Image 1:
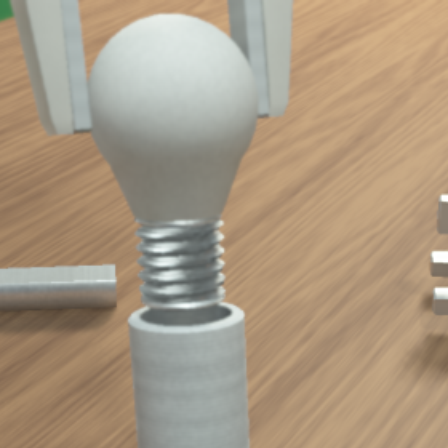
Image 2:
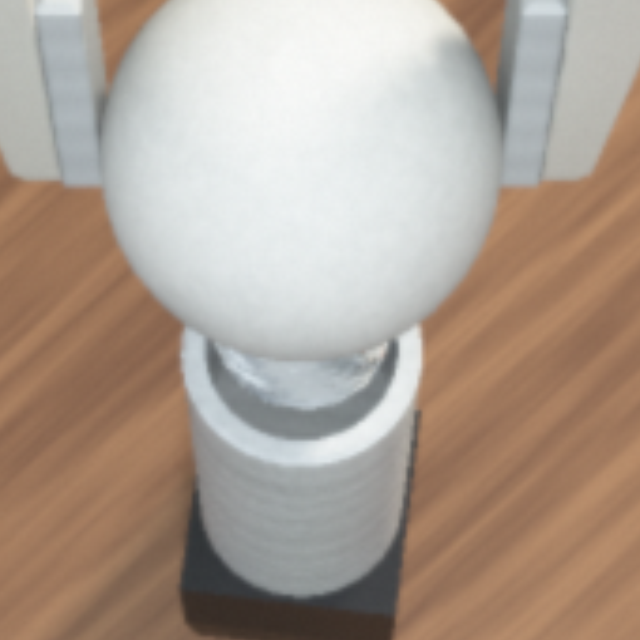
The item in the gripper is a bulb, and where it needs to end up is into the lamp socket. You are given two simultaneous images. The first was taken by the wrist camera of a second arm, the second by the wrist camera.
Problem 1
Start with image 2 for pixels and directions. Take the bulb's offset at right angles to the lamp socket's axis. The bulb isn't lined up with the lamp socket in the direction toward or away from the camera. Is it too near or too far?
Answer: Too far
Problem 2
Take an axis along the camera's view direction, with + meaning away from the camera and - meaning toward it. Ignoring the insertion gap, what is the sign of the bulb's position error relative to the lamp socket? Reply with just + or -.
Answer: +
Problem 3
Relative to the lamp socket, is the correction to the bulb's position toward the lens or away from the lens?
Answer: Toward the lens
